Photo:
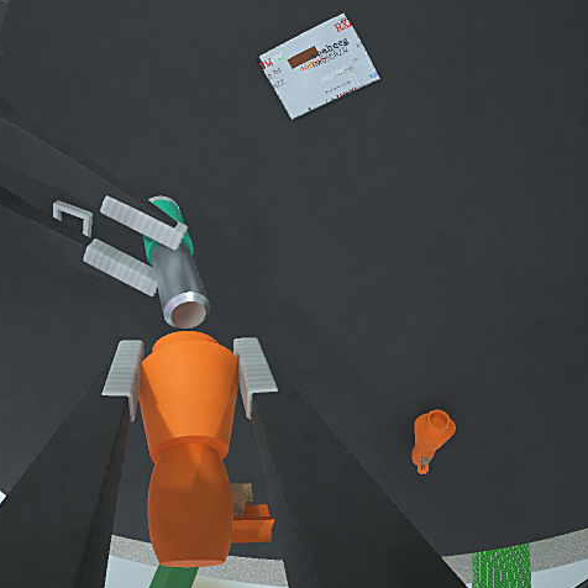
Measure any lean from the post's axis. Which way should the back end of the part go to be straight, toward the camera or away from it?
Toward the camera, by 6°.

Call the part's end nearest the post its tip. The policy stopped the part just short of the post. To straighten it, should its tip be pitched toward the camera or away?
Its tip should be pitched away from the camera.

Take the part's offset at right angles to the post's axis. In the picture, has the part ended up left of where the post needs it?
Yes

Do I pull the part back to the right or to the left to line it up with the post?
right

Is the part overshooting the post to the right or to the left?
left

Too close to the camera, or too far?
Too far.

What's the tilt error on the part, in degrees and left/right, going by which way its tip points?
11° right

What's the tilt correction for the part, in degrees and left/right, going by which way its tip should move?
11° left

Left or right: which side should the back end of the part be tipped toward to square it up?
Right
